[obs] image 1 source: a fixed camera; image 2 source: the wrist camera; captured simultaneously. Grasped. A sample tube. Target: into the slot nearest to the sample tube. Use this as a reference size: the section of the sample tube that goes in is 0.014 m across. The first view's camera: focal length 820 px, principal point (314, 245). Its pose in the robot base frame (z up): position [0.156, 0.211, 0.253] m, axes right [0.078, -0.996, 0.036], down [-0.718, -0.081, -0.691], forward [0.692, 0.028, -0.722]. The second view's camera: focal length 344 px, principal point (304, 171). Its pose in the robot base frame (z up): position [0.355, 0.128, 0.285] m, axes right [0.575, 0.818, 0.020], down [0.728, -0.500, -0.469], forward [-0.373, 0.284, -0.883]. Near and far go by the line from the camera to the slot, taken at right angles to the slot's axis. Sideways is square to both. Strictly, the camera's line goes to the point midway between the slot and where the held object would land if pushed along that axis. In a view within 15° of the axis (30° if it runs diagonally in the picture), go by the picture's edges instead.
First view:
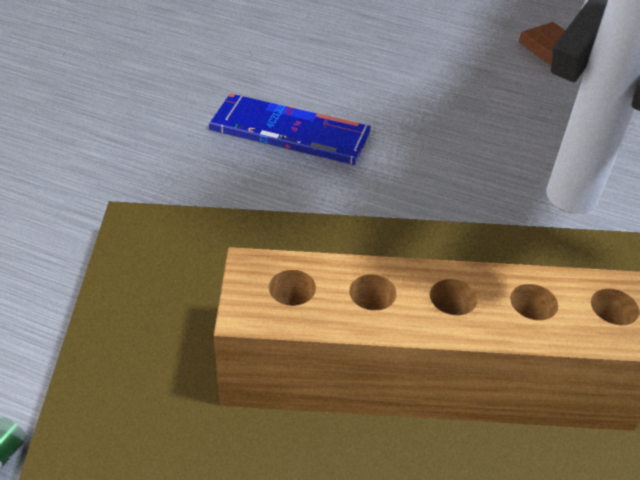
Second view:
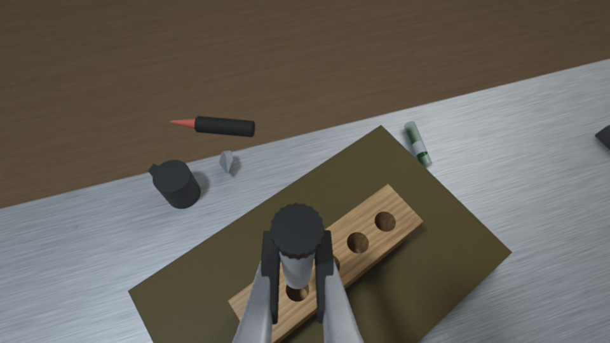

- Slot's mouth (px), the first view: (534, 301)
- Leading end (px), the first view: (571, 198)
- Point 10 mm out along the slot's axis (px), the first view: (541, 280)
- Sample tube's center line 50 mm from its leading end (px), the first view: (629, 38)
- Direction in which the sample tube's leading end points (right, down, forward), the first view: [-0.04, 0.69, 0.72]
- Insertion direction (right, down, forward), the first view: [-0.04, 0.69, 0.72]
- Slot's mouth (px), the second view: (297, 289)
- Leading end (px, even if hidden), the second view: (297, 275)
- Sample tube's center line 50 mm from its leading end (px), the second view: (297, 249)
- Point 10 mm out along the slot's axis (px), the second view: (297, 286)
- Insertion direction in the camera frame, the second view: [-0.02, 0.47, 0.88]
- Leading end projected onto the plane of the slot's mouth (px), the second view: (297, 289)
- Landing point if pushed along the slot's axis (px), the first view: (534, 301)

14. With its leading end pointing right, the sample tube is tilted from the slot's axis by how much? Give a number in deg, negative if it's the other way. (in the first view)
0
